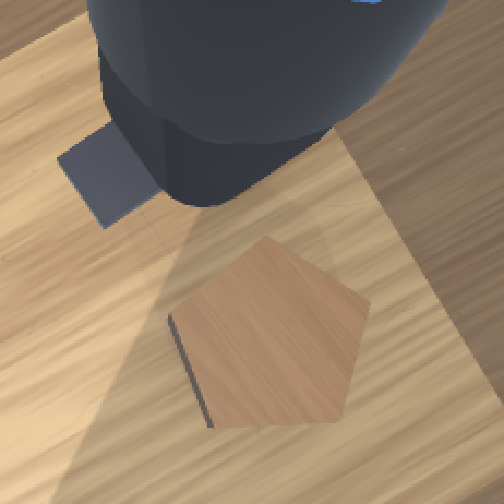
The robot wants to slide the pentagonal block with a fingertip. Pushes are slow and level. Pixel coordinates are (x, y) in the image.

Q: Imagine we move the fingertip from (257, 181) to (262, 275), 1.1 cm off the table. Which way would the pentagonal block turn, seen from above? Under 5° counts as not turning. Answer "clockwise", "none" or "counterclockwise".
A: none
